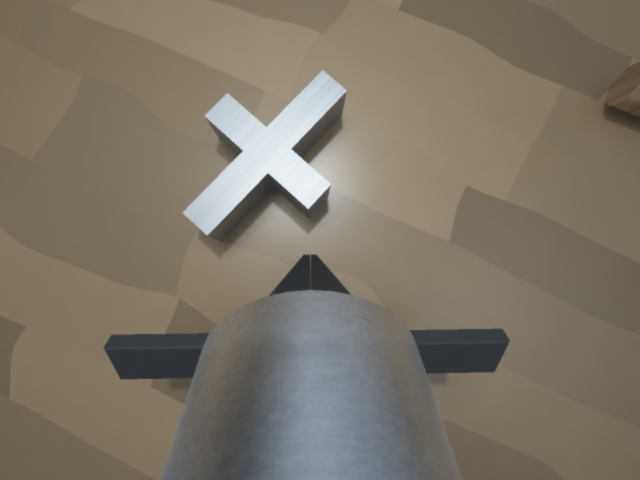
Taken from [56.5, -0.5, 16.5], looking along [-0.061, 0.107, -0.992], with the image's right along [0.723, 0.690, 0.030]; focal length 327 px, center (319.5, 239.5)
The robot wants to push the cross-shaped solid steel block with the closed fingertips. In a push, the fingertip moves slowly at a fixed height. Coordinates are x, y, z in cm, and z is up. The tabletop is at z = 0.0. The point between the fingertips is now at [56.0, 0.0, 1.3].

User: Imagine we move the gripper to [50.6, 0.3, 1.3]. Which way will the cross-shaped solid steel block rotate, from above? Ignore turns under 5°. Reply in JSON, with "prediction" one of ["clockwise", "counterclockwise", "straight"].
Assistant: {"prediction": "clockwise"}

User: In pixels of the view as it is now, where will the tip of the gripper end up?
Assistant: [231, 179]
